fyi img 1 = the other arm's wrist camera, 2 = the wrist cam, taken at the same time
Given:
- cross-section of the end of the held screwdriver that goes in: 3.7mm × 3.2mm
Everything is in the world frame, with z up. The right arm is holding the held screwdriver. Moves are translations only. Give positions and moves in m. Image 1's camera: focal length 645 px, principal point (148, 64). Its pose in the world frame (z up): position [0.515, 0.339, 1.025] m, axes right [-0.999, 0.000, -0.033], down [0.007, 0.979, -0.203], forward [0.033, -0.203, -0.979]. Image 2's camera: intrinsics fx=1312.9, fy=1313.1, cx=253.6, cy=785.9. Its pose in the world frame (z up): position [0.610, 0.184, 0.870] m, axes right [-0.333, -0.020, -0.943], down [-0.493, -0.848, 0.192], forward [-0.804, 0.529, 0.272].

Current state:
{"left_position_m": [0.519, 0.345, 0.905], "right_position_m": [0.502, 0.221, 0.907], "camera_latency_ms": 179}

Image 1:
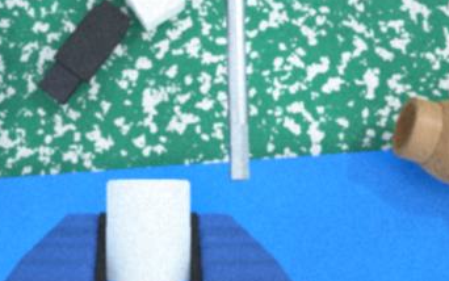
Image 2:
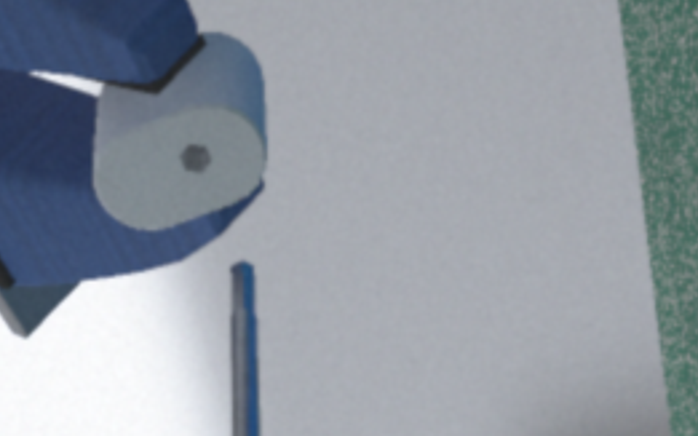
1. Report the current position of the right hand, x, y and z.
[0.502, 0.221, 0.907]
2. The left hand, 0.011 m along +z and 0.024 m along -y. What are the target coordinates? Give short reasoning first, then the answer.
Now at [0.519, 0.345, 0.905]
Move by [0.000, -0.024, 0.011]
x: 0.519 + 0.000 = 0.519
y: 0.345 - 0.024 = 0.321
z: 0.905 + 0.011 = 0.916
Answer: [0.519, 0.321, 0.916]
